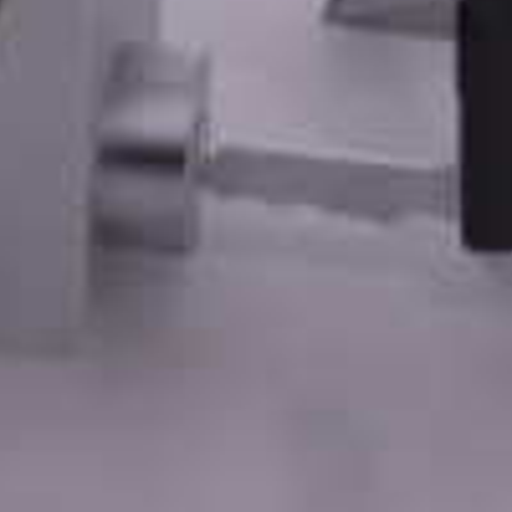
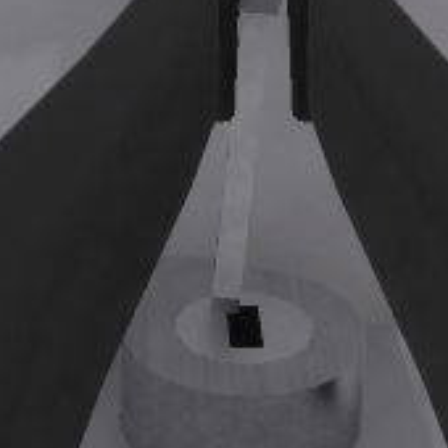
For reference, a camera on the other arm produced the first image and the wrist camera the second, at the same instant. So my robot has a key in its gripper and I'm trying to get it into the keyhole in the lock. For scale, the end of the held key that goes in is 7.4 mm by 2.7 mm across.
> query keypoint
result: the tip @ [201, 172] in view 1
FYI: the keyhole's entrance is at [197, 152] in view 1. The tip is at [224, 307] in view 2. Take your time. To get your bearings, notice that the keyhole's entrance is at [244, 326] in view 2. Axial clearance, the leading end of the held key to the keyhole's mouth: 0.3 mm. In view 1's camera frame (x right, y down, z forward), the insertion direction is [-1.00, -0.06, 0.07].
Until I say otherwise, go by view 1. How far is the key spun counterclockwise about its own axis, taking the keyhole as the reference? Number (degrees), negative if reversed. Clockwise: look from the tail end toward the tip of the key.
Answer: -5
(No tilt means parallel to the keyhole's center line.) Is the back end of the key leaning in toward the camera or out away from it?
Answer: toward
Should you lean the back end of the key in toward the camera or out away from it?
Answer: away
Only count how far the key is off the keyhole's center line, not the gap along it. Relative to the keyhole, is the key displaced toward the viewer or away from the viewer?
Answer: Away from the viewer
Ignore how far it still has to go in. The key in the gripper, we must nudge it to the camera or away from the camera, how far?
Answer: To the camera, 3 mm.
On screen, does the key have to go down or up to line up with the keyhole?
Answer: Up
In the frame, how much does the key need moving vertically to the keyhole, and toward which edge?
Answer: 2 mm, toward the top edge
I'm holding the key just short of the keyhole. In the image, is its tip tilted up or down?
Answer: Up
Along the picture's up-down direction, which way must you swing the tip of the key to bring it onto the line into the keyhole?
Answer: Downward
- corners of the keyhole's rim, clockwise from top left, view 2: [225, 305], [257, 305], [264, 348], [230, 348]
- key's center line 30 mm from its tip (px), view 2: [255, 20]
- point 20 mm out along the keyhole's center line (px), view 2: [253, 136]
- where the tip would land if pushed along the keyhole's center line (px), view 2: [224, 310]
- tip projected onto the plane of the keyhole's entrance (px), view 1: [199, 172]
